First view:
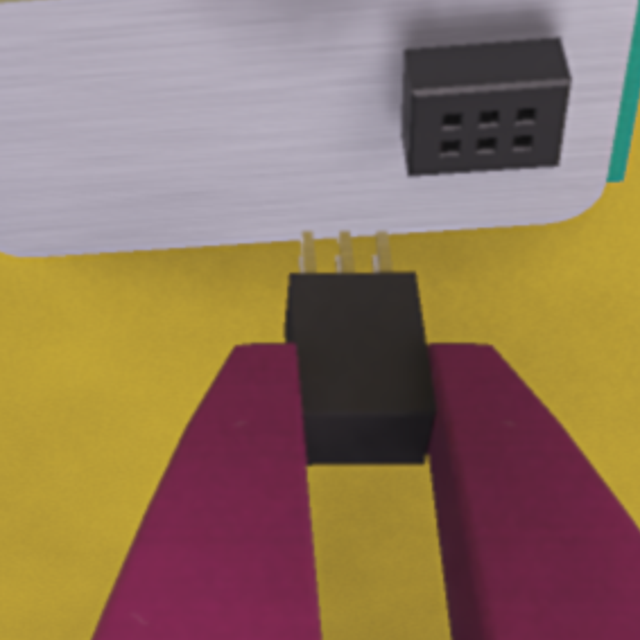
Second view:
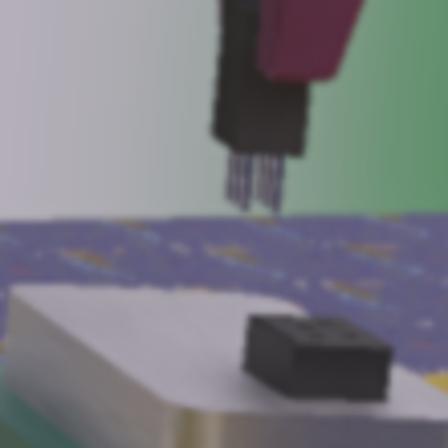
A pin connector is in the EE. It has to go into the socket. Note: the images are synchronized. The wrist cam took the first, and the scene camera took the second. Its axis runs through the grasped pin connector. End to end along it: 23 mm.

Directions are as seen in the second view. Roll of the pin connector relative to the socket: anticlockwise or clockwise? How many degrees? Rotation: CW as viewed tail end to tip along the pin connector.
5° clockwise

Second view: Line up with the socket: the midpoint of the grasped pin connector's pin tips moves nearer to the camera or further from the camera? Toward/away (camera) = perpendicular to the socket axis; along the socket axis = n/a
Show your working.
The second view: tip at [251, 206], socket at [320, 327]
The first view: tip at [342, 247], socket at [487, 132]
Let g be the gap along the axis, d the offset away from the second view's camera, and s the offset to the right in the second view
s ≈ -8.9 mm
In the second view it looks 12.5 mm out along the axis: 0.98 g + 0.18 d = 12.5
In the first view it looks -15.3 mm across the axis (right is positive): -0.83 d + 0.55 s = -15.3
Solving: g = 10.5 mm, d = 12.5 mm
So: nearer
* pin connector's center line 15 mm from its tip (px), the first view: [356, 371]
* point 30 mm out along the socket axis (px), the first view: [537, 372]
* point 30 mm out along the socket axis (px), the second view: [351, 52]
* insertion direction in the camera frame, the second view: [-0.11, 0.98, 0.16]
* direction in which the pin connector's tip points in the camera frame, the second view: [-0.09, 0.98, 0.16]
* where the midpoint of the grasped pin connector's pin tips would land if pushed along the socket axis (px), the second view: [241, 299]
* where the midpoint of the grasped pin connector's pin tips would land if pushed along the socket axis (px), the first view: [333, 171]

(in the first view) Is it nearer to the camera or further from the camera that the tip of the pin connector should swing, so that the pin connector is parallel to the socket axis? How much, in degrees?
1° further
